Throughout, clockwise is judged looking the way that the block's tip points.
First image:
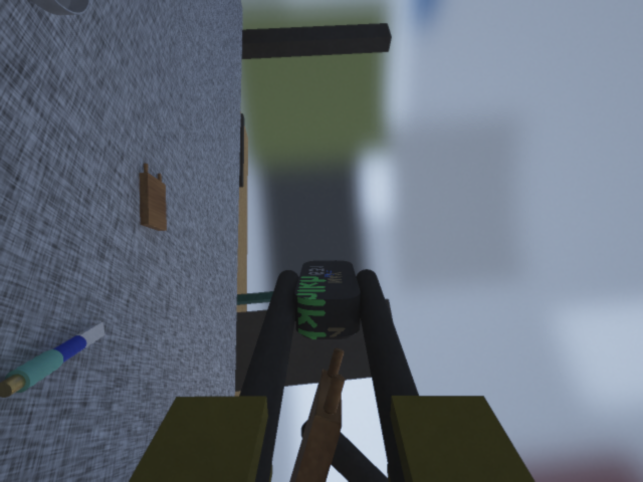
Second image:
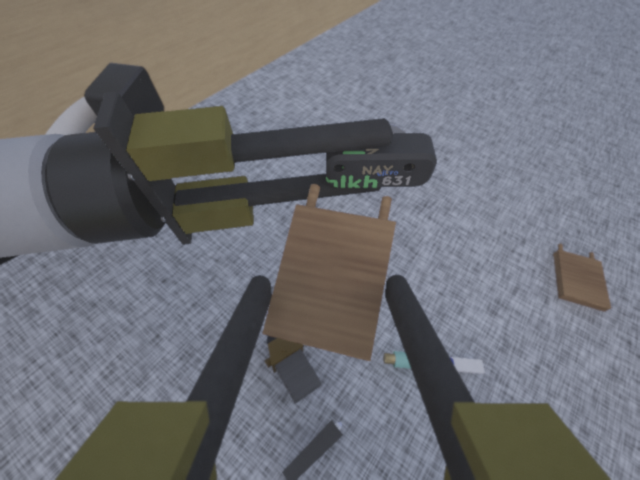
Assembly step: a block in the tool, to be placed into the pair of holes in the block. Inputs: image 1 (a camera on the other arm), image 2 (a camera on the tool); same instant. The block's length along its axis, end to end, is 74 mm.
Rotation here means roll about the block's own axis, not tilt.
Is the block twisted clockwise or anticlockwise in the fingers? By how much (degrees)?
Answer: anticlockwise, 6 degrees
